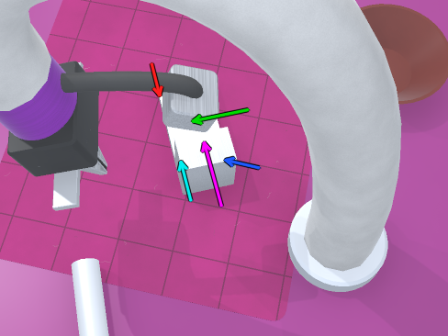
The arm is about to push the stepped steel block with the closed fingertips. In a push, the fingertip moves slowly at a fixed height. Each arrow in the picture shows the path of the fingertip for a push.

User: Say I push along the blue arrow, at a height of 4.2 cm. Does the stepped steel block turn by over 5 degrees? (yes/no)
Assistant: yes
